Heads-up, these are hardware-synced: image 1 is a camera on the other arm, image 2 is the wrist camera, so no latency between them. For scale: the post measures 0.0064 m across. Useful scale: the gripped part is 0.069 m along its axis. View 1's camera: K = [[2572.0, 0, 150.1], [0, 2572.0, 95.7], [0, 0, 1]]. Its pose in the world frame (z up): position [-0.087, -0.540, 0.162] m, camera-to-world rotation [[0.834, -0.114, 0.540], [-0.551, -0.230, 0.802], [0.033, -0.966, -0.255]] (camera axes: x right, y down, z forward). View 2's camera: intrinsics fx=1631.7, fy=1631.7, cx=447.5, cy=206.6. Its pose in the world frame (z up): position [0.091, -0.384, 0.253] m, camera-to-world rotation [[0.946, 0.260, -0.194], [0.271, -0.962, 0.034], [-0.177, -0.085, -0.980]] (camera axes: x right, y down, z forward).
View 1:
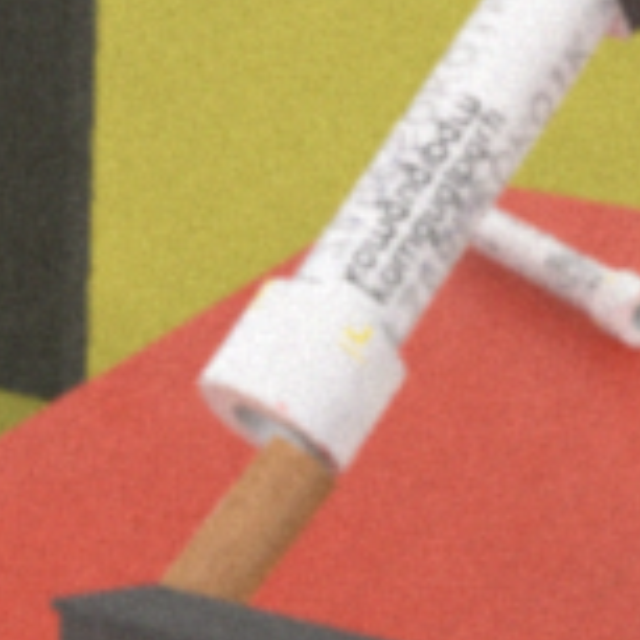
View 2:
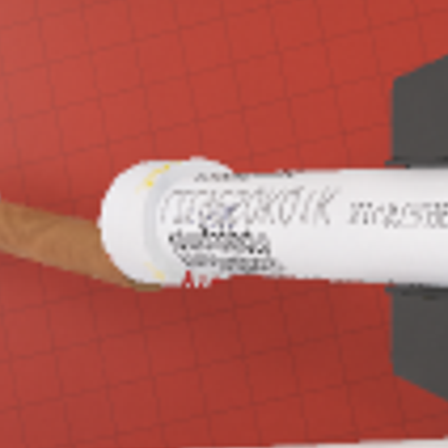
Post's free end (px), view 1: (304, 461)
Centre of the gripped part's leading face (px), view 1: (267, 430)
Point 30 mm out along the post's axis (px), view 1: (526, 172)
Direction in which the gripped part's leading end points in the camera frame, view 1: [-0.55, 0.76, -0.33]
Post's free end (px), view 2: (149, 263)
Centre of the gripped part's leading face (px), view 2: (155, 222)
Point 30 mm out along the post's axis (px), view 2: (293, 299)
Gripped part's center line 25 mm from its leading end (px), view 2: (275, 224)
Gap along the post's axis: 1 mm
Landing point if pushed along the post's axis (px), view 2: (152, 221)
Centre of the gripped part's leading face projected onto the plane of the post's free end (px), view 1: (262, 437)

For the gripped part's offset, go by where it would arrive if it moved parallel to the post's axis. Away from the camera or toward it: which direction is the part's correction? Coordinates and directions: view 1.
Toward the camera.

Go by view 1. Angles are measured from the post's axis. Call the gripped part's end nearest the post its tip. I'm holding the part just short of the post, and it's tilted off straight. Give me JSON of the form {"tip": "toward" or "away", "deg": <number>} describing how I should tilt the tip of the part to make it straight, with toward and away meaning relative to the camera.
{"tip": "away", "deg": 3}

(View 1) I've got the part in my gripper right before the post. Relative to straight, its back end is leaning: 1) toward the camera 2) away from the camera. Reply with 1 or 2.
2

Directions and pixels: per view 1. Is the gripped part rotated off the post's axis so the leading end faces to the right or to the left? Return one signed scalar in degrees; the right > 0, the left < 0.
4

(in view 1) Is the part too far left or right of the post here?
left

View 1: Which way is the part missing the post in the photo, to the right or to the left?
It's missing it to the left.
